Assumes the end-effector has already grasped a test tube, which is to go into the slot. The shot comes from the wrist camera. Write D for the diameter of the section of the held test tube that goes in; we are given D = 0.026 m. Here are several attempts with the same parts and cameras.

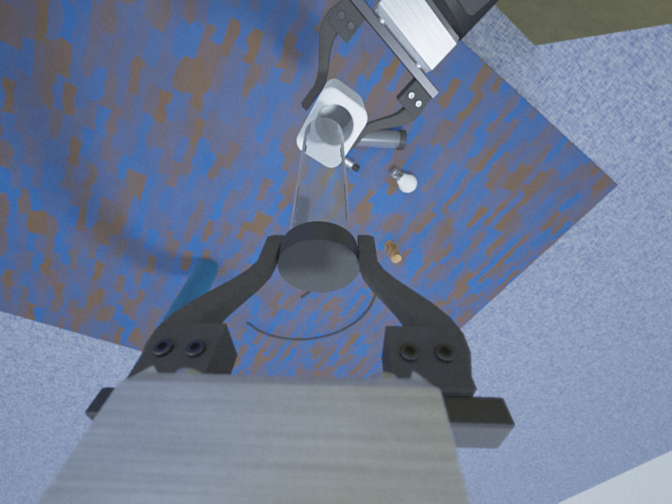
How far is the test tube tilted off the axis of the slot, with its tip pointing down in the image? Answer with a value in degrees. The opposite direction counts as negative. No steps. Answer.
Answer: -11

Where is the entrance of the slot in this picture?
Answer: [334, 125]

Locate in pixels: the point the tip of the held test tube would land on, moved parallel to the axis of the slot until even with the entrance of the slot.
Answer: [325, 131]

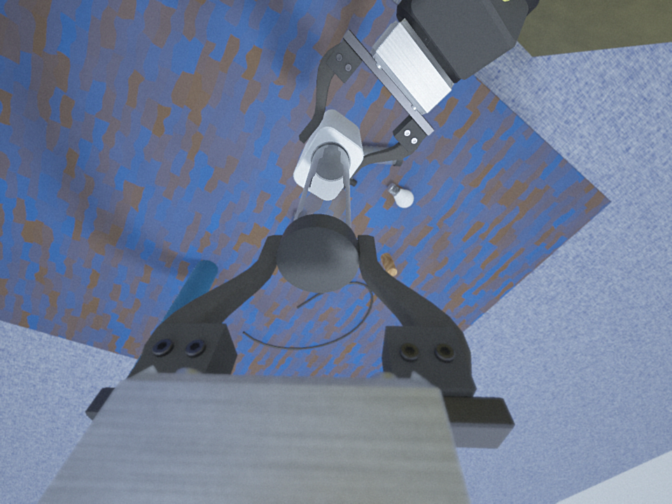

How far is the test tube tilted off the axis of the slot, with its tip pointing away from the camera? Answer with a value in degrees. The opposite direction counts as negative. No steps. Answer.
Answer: 0

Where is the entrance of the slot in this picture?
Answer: [330, 162]

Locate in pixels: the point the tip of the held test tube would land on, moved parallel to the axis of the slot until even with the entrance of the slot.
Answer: [330, 162]

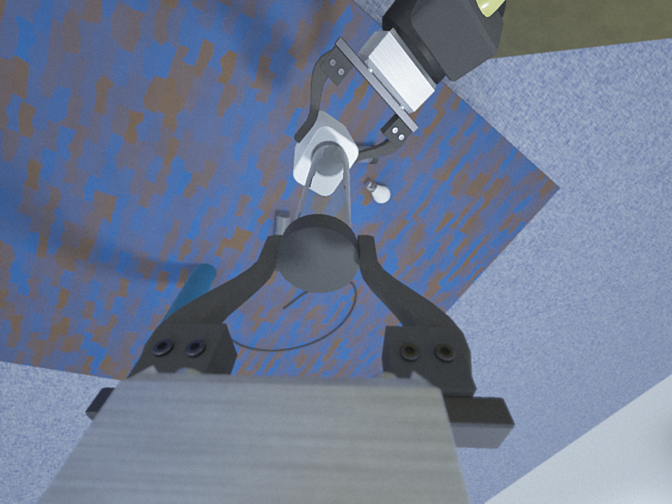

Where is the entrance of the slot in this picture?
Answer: [328, 159]

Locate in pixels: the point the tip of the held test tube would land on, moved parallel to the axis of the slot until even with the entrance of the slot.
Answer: [328, 155]

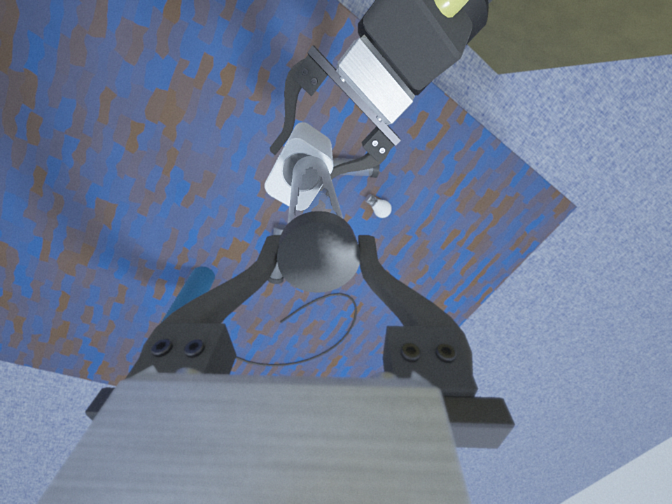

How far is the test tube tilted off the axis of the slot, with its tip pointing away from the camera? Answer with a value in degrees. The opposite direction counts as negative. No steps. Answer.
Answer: 3

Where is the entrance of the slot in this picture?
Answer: [301, 172]

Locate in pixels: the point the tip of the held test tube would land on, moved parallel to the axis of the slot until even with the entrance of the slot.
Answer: [311, 173]

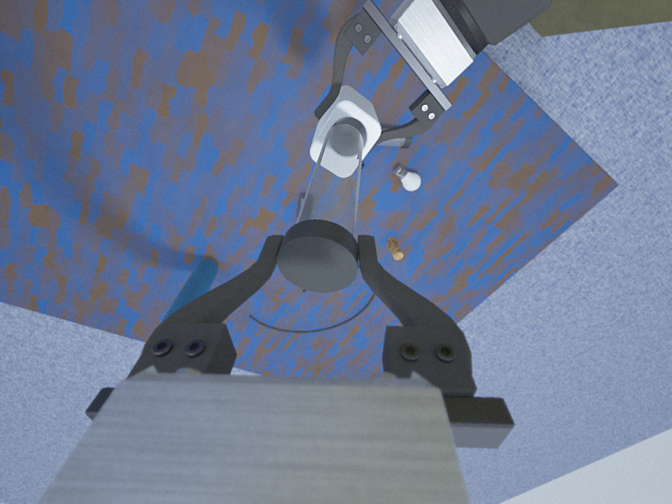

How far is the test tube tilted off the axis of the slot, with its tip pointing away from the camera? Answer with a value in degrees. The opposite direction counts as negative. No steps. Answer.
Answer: -6

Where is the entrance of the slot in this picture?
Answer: [347, 137]

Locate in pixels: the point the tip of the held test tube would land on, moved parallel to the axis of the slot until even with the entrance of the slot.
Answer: [344, 137]

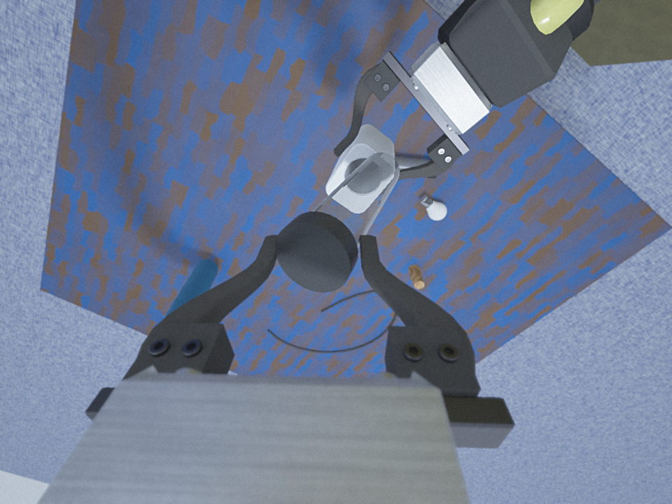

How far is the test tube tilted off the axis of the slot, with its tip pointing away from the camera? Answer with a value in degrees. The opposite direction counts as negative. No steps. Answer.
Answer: 0

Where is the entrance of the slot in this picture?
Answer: [362, 177]

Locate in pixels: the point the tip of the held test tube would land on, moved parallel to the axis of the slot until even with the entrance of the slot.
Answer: [381, 168]

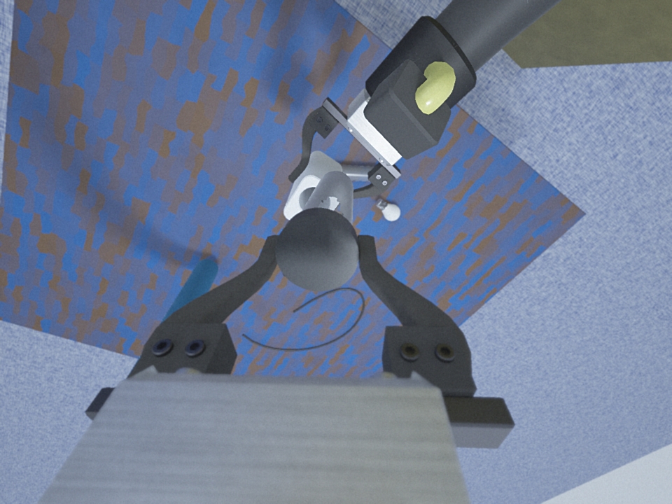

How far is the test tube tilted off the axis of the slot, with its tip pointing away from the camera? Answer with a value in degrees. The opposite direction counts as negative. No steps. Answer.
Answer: 11

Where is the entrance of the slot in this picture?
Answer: [314, 202]

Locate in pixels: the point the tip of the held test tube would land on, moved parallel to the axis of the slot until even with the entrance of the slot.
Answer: [336, 176]

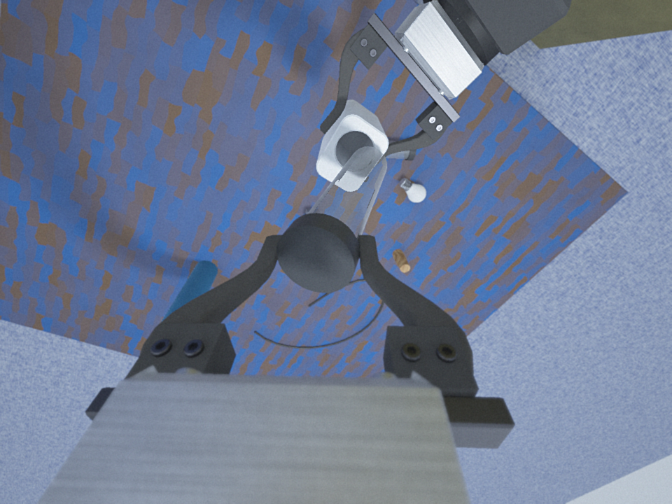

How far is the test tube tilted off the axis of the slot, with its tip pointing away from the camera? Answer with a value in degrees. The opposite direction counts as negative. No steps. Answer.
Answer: 3

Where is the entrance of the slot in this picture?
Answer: [354, 151]

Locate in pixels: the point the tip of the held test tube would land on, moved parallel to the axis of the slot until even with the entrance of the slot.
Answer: [367, 162]
